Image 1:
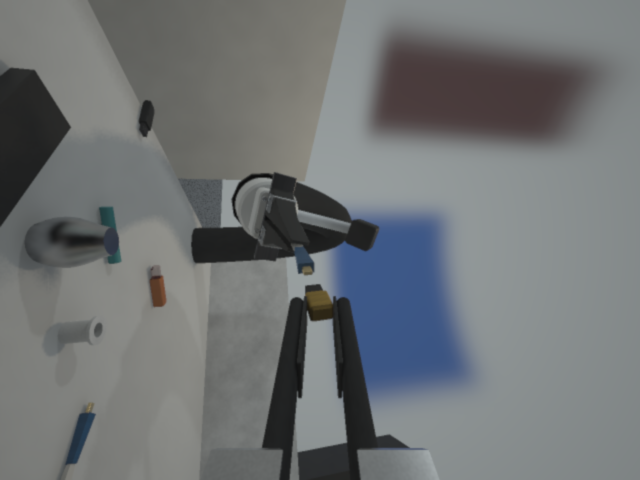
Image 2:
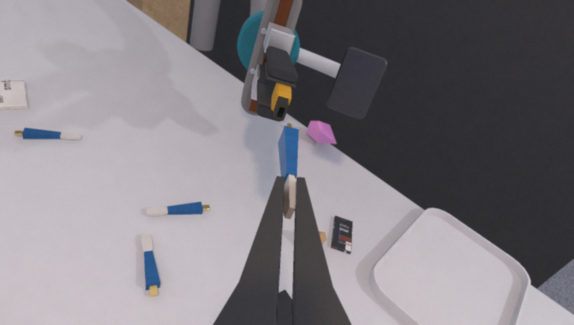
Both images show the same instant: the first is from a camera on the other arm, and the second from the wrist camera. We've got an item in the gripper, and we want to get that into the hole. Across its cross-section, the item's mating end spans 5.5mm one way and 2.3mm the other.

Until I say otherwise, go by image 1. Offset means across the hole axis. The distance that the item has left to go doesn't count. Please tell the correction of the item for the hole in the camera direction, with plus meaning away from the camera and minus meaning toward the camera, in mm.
+3.7 mm
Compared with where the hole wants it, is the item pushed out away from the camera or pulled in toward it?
Pulled in
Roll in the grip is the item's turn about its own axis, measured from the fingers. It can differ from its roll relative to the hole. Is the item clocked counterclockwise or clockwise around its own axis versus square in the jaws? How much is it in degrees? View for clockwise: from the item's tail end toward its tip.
17° clockwise
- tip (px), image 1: x=308, y=273
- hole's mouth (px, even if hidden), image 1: x=312, y=289
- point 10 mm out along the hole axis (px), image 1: x=309, y=280
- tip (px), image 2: x=287, y=127
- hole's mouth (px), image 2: x=280, y=112
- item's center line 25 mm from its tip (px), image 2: x=288, y=159
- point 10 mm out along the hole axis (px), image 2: x=280, y=123
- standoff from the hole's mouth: 11.7 mm
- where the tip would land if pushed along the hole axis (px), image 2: x=287, y=115
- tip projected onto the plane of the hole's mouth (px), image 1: x=312, y=283
